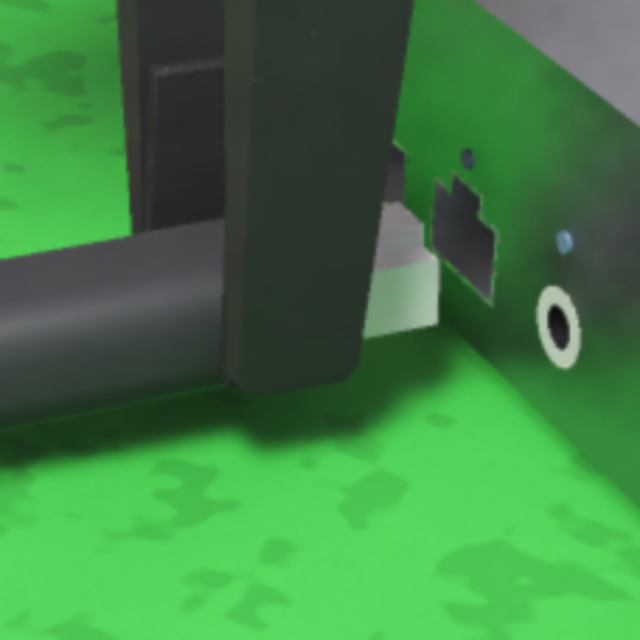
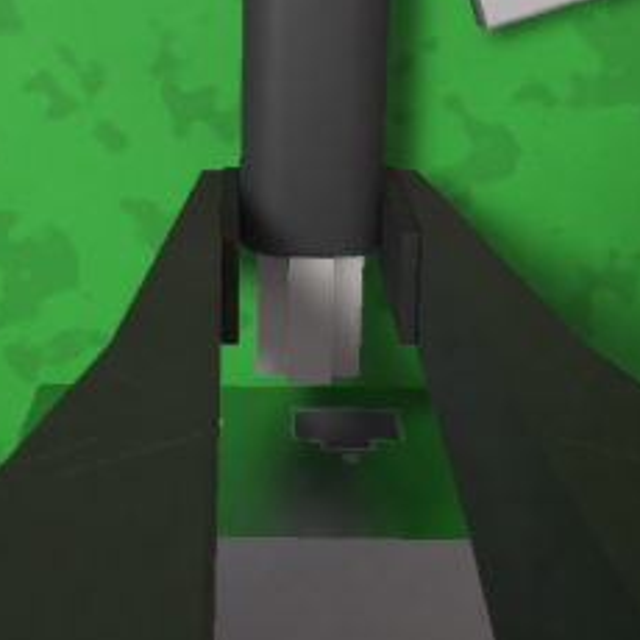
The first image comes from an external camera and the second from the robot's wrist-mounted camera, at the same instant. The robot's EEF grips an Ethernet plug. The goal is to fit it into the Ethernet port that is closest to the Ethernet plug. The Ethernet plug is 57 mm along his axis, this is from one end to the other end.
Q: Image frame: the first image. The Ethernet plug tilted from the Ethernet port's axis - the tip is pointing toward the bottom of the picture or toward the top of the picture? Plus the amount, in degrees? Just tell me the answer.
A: 1° up
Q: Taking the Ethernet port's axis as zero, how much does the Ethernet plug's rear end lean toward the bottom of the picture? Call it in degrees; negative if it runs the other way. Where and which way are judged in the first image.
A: +1
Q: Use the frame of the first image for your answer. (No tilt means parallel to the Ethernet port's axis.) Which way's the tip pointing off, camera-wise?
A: Toward the camera.
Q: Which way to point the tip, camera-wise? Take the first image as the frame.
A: Away from the camera.
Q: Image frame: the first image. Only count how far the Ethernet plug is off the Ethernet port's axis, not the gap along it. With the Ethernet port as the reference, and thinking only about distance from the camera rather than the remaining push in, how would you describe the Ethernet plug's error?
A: Closer to the camera than the target
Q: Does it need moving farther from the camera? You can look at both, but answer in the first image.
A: Yes.
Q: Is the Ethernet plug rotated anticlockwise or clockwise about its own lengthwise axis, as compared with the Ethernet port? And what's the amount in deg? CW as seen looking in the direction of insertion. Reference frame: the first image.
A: 1° anticlockwise
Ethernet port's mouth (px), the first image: [462, 240]
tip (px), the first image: [411, 265]
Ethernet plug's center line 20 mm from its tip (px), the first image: [213, 303]
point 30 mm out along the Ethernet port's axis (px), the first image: [172, 286]
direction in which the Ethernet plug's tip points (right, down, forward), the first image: [0.94, -0.16, 0.29]
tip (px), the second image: [305, 365]
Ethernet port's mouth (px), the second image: [346, 424]
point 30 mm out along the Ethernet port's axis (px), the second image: [352, 181]
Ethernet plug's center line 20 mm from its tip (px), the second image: [310, 199]
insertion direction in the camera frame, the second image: [0.00, 0.97, 0.25]
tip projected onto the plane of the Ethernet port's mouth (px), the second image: [305, 427]
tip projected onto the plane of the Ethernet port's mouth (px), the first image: [488, 253]
